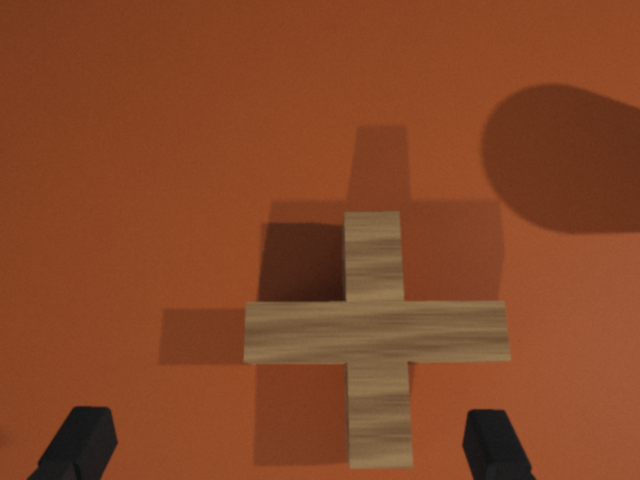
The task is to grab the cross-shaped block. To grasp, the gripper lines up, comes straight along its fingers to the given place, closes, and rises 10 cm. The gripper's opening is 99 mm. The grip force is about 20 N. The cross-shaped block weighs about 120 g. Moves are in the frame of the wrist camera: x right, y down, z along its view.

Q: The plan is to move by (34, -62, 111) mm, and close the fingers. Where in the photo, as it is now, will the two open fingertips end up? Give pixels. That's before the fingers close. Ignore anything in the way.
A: (272, 221) and (465, 223)

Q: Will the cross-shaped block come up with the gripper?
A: Yes.

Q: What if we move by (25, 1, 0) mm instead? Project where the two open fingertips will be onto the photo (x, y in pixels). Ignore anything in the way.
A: (203, 428) and (552, 431)

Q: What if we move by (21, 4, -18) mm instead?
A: (170, 467) and (570, 470)

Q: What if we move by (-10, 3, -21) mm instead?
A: (36, 471) and (448, 474)
